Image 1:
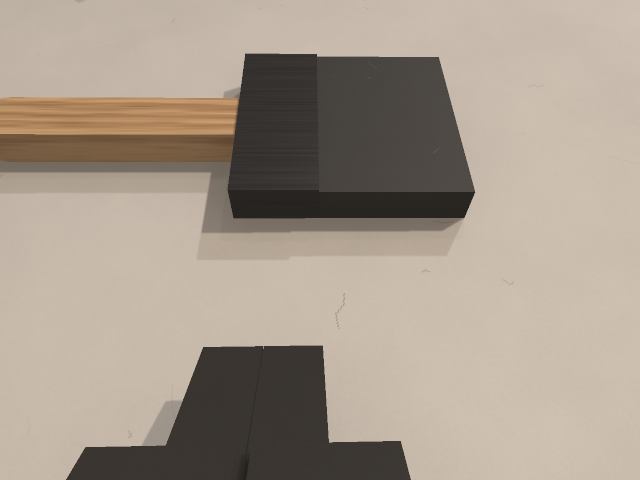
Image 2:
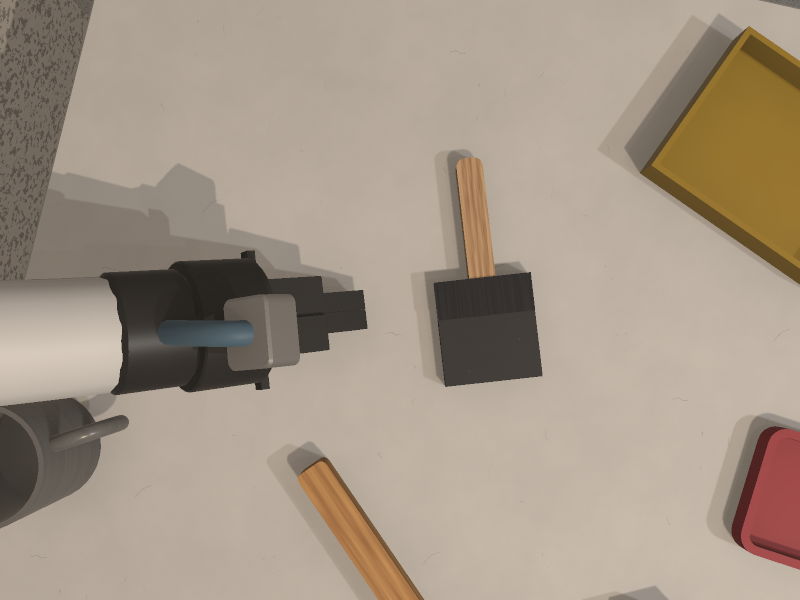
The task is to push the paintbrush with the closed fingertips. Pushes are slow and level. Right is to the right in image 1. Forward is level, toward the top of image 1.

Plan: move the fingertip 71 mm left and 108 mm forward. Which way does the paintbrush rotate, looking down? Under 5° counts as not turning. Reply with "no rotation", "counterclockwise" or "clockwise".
clockwise
